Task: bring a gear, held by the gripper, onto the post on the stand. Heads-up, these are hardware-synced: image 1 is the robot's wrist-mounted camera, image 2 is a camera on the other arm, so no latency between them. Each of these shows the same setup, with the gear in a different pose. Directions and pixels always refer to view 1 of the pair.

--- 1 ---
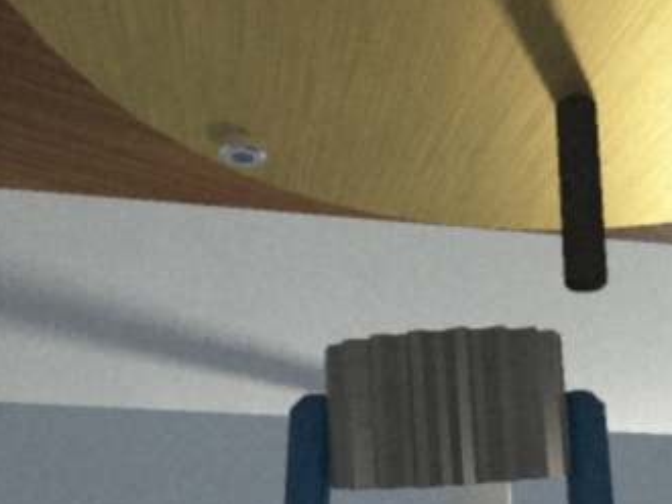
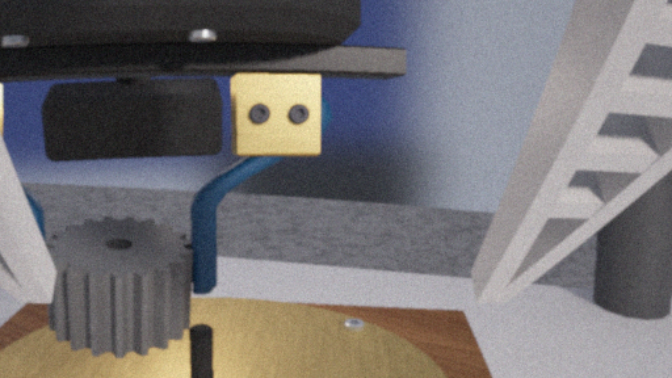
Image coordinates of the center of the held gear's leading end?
(442, 343)

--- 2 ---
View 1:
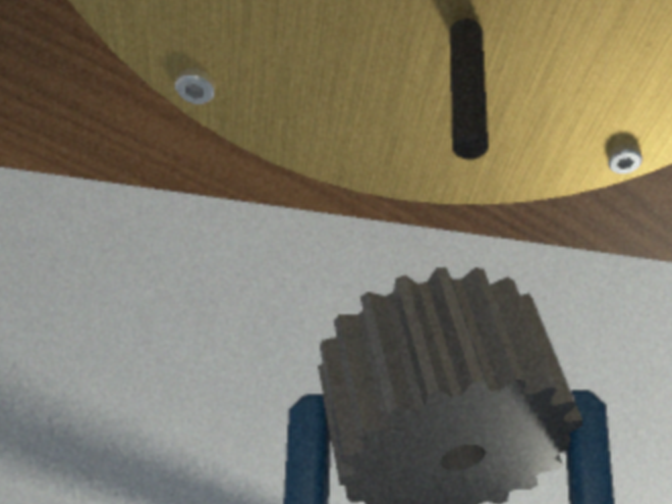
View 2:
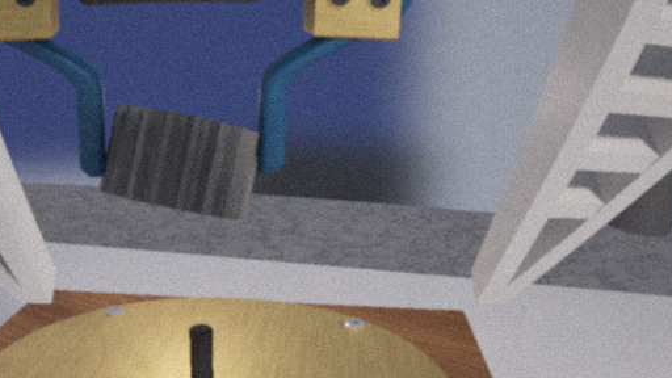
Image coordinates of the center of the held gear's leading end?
(430, 348)

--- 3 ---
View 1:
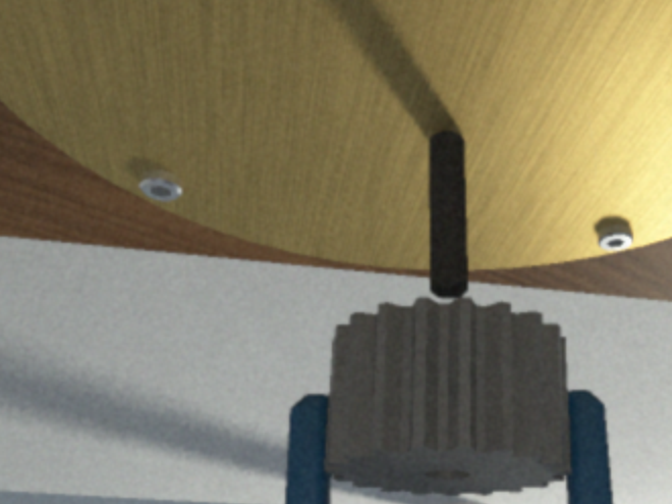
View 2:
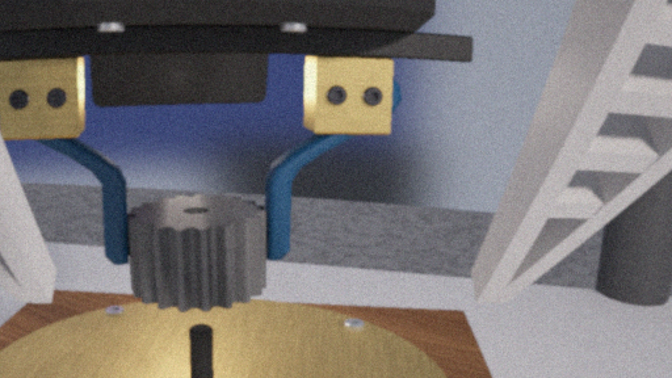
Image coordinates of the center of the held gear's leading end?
(448, 342)
